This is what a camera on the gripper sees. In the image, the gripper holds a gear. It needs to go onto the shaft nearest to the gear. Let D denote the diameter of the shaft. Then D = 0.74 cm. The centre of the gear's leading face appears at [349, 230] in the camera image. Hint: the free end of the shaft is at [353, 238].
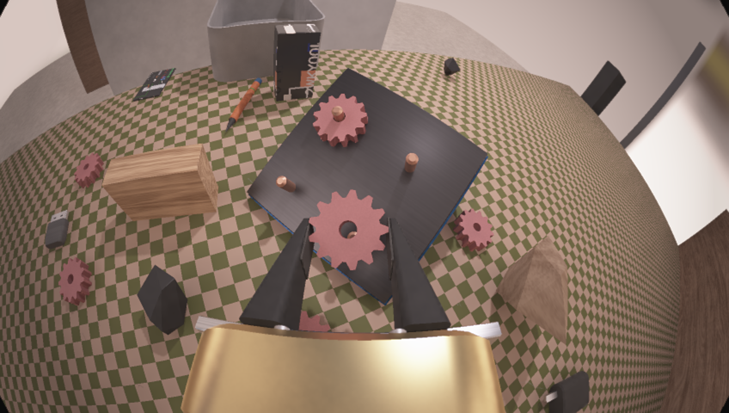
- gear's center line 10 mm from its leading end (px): [348, 229]
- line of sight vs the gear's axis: 4 deg
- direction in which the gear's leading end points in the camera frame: [0.00, 0.13, 0.99]
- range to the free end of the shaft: 14.6 cm

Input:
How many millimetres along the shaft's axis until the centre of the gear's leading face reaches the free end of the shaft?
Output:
Can't tell exactly from nearly end-on: probably 6 to 22 mm. A side view would help.
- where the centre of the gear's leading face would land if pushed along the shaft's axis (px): [353, 231]
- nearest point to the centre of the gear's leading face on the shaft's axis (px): [348, 237]
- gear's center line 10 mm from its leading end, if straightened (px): [346, 229]

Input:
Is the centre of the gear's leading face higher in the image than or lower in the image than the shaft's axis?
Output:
higher

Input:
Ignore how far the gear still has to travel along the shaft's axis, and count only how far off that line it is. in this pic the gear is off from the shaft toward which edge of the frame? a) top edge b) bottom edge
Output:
a

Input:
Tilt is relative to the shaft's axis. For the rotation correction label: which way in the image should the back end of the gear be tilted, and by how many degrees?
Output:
Left, 5°

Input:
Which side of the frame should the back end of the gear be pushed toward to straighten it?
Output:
Left
